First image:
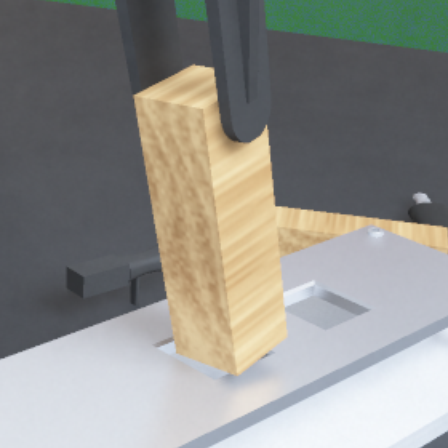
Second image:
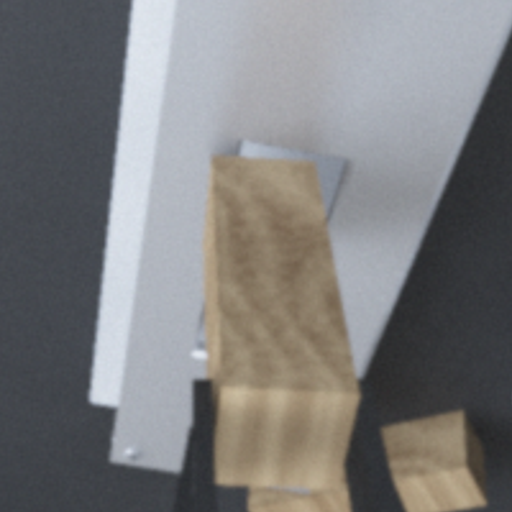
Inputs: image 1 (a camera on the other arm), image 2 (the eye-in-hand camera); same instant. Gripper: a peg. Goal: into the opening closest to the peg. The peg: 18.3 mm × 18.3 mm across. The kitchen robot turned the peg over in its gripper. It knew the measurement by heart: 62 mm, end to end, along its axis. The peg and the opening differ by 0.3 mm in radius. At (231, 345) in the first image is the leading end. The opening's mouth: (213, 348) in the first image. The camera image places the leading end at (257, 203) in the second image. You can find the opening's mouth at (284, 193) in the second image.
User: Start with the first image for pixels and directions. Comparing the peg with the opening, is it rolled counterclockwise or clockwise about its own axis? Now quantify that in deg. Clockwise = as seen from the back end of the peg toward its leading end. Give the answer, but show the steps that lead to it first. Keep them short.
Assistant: Across its leading end, its midline runs from (201, 334) to (263, 356)
Matched to the opening, that would run from (203, 333) to (261, 357)
So it's rolled about 4° counterclockwise
Answer: 4 degrees counterclockwise

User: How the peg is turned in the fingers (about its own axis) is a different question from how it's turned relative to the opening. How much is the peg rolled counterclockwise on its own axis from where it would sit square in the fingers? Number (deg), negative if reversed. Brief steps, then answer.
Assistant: Across its leading end, its midline runs from (201, 334) to (263, 356)
Square in the fingers, that would run from (200, 335) to (264, 354)
So it's rolled about 4° clockwise
Answer: -4

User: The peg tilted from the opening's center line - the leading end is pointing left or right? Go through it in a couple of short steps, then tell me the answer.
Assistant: Leading end at (231, 345)
50 mm back along its center line: (205, 141)
If it were straight, that would be at (252, 133)
The difference has a component of 46.4 px left
At about 4.86 px/mm, that's 46.4 / 4.86 = 9.5 mm
Its back end leans asin(9.5 / 50) = 11° that way, so its leading end points right
Answer: right

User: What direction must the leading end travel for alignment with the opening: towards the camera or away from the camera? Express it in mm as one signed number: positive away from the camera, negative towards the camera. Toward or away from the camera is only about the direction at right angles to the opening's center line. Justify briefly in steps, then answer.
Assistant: The first image: leading end at (231, 345), opening at (213, 348)
The second image: leading end at (257, 203), opening at (284, 193)
Let g be the gap along the axis, d the offset away from the first image's camera, and s the offset to the right in the first image
s ≈ 4.1 mm
In the first image it looks 1.2 mm out along the axis: 0.88 g + 0.47 d = 1.2
In the second image it looks -4.8 mm across the axis (right is positive): 0.54 d - 0.84 s = -4.8
Solving: g = 2.7 mm, d = -2.5 mm
Answer: 2.5

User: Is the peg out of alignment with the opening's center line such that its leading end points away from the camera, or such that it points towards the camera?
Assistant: away

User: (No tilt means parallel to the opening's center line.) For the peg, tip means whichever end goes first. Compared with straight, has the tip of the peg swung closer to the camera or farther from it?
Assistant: farther
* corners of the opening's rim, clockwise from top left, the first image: (156, 345), (213, 322), (270, 352), (214, 377)
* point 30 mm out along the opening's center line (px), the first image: (224, 229)
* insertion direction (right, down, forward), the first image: [-0.07, 0.86, 0.50]
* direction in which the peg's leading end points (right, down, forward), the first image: [0.13, 0.81, 0.57]
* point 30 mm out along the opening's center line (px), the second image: (275, 316)
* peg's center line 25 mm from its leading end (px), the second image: (265, 284)
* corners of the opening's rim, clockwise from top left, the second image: (242, 144), (349, 162), (323, 240), (224, 222)
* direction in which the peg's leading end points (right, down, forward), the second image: [0.00, -0.65, 0.76]
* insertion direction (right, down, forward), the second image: [0.11, -0.78, 0.62]
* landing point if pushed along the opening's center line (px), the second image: (258, 192)
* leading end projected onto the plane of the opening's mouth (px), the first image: (230, 355)
